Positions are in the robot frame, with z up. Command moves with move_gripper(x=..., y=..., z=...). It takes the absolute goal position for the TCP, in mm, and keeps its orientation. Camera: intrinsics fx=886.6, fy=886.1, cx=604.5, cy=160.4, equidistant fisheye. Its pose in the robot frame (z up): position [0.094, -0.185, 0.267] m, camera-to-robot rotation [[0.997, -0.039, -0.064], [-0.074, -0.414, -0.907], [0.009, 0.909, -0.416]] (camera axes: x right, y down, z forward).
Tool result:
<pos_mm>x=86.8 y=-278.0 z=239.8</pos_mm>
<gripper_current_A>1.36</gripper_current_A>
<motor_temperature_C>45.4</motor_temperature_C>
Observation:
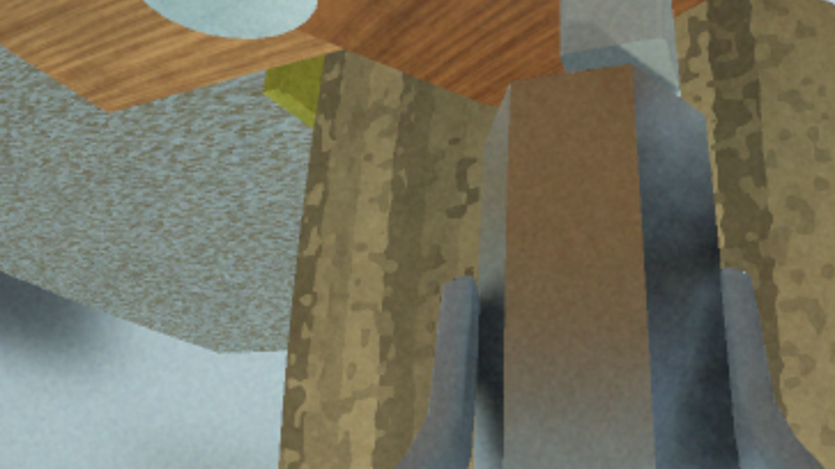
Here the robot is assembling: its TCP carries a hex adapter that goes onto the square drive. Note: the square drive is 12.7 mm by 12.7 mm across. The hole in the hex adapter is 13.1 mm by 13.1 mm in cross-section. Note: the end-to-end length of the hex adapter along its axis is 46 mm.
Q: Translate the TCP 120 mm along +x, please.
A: move_gripper(x=206.8, y=-278.0, z=239.8)
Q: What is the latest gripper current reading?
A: 1.36 A
